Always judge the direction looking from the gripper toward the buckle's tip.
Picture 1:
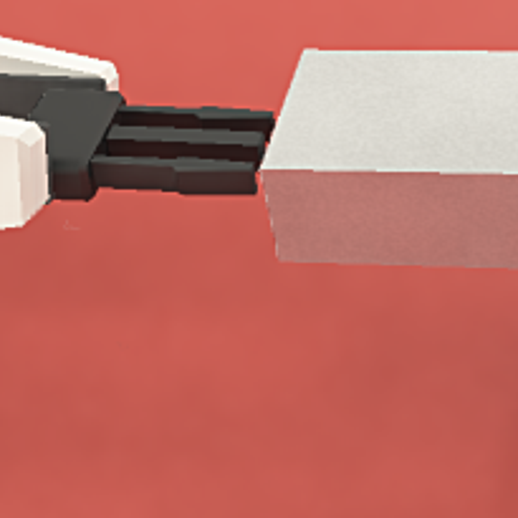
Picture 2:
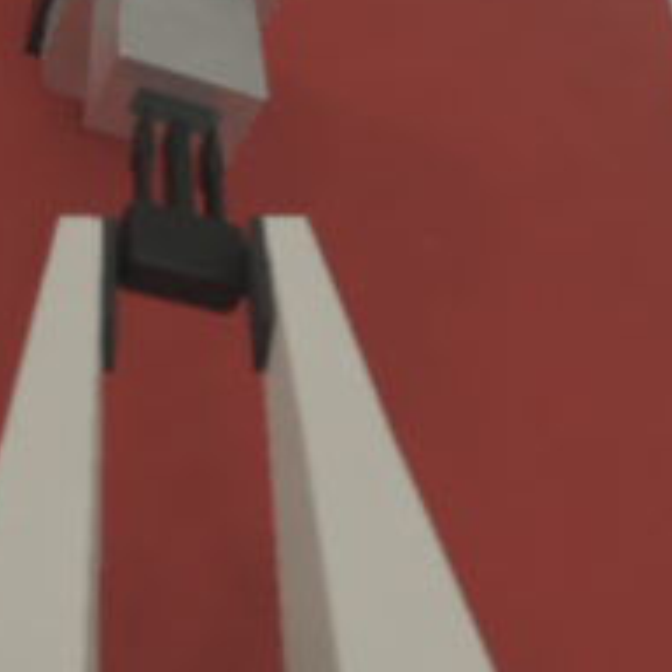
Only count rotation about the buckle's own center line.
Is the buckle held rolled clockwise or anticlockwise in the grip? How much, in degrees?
clockwise, 20 deg

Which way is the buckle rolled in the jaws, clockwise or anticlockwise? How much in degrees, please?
clockwise, 20 deg
